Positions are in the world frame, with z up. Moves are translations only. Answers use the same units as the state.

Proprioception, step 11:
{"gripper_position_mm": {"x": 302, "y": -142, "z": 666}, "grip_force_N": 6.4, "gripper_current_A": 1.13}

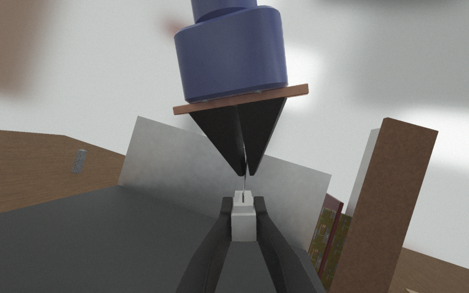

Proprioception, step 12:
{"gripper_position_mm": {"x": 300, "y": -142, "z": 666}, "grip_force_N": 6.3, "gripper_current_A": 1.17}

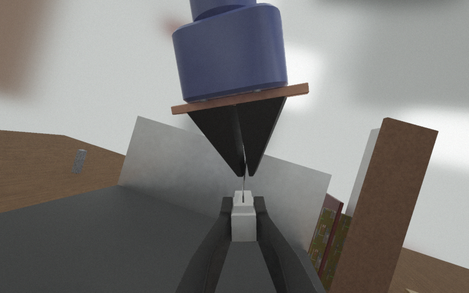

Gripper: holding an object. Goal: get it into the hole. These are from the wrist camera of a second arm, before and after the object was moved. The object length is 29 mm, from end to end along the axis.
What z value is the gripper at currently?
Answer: 666
